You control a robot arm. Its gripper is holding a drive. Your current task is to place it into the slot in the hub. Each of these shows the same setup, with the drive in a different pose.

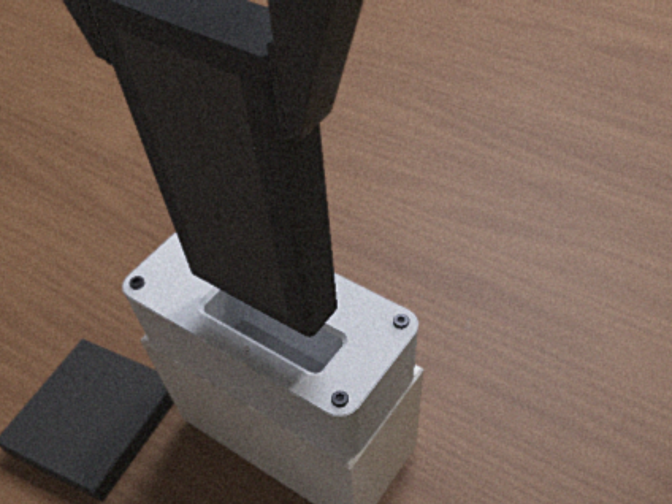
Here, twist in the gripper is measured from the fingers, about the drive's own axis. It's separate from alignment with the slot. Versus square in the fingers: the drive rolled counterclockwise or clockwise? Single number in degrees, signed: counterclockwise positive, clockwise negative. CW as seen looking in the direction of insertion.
0.0
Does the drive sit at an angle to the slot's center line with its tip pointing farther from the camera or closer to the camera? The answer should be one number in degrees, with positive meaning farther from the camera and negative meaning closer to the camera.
0.0
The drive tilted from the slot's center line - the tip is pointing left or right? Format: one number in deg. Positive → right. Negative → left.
0.0
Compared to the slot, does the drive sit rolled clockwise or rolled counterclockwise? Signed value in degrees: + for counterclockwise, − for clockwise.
0.0
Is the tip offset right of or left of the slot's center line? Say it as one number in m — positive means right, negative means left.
0.0000
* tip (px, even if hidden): (262, 289)
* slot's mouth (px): (270, 322)
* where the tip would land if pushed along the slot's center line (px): (270, 322)
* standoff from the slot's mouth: 0.0152 m

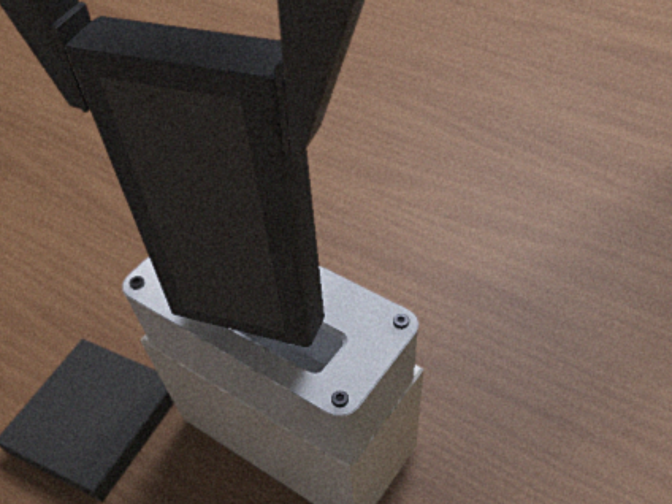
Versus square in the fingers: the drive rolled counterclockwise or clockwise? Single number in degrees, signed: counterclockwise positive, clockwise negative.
0.0
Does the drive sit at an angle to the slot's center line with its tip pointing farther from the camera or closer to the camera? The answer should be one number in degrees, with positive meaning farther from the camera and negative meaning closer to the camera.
-3.0
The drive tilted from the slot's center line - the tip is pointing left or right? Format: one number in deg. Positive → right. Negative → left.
-1.3
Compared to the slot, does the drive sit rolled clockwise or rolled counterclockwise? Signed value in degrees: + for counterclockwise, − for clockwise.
15.7
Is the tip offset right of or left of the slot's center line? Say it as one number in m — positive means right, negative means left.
-0.0061
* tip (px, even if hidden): (247, 314)
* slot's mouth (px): (270, 322)
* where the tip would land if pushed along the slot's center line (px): (251, 329)
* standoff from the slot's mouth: 0.0074 m

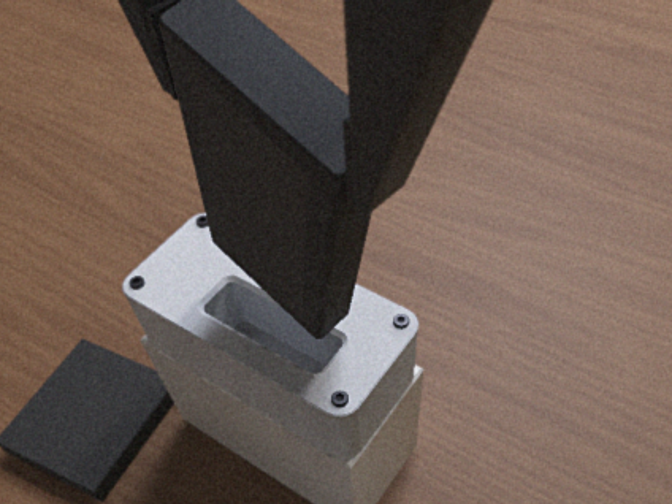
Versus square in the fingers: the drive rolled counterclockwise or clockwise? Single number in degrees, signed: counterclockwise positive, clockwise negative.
-0.9
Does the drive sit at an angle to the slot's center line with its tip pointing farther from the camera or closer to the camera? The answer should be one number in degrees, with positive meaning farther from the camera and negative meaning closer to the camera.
17.0
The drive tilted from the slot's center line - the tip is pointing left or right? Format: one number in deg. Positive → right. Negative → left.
-3.7
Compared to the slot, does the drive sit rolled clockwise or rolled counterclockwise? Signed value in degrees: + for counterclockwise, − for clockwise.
-8.8
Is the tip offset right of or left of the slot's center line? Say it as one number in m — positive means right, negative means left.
0.0057
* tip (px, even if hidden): (280, 275)
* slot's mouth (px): (270, 322)
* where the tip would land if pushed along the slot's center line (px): (286, 307)
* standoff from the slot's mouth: 0.0148 m
